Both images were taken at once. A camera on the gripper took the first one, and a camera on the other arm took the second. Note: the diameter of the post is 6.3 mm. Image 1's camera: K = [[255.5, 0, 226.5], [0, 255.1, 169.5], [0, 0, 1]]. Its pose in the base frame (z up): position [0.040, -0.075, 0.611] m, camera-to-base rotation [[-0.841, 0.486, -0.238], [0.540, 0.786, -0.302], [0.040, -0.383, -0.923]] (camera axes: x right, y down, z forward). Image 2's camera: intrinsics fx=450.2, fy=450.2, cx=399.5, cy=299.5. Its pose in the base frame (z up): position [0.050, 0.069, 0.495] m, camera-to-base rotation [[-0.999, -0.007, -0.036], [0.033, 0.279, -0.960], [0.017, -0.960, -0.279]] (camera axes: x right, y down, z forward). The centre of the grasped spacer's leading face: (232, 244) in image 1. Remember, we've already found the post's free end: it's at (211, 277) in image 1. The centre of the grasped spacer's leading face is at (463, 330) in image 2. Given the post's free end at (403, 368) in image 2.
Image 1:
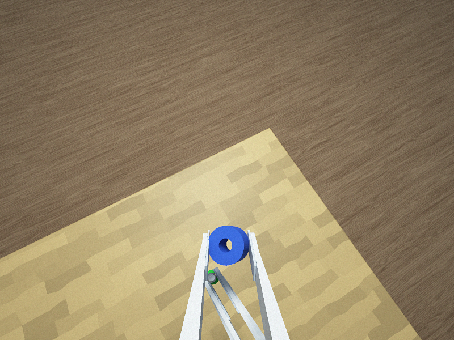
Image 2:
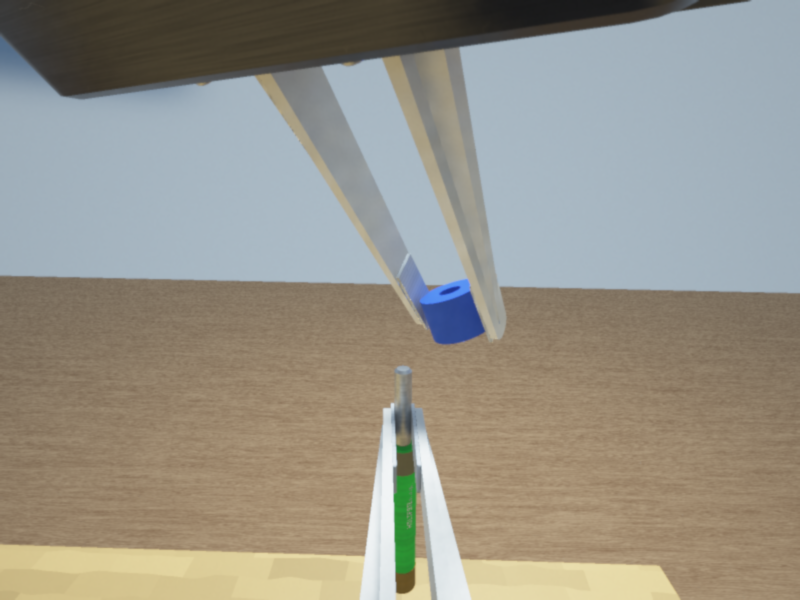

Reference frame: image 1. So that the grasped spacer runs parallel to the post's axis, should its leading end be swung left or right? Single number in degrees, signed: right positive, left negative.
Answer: -18

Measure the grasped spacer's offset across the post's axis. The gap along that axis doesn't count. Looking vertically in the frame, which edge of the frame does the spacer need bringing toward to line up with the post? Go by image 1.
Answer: The bottom edge

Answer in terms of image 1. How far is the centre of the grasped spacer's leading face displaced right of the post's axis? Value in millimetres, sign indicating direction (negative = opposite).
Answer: +14

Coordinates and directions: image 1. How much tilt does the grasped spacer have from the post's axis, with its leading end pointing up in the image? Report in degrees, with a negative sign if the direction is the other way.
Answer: +8

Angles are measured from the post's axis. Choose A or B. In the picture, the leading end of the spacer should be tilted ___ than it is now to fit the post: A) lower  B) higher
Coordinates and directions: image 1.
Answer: A
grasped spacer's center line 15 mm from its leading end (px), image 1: (225, 245)
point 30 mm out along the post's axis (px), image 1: (209, 278)
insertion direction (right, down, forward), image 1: [-0.03, 0.38, 0.93]
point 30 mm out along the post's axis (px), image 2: (403, 285)
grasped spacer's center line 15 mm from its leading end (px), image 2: (450, 292)
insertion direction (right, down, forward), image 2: [0.00, 0.96, 0.28]
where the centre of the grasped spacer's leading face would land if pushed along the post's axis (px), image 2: (462, 356)
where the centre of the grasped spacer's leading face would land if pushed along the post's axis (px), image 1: (231, 245)
